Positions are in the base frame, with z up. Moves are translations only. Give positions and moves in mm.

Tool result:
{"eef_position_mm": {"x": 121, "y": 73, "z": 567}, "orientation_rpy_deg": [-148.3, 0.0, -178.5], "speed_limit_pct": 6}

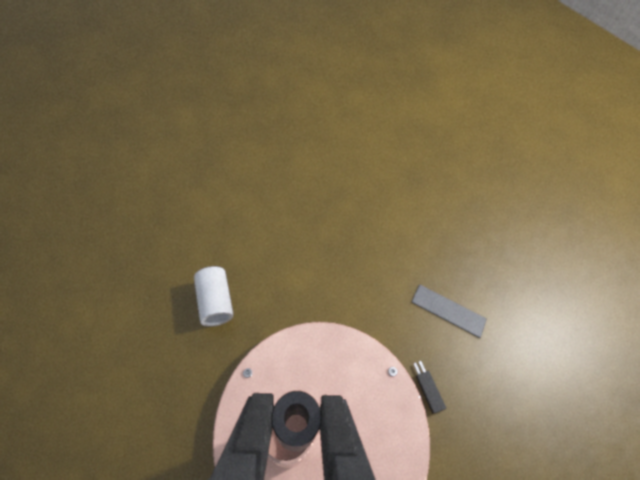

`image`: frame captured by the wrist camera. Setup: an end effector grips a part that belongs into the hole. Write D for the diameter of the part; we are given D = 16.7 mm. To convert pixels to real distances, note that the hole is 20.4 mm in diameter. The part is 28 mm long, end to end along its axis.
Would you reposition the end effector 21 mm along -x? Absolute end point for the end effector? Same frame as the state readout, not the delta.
{"x": 100, "y": 73, "z": 567}
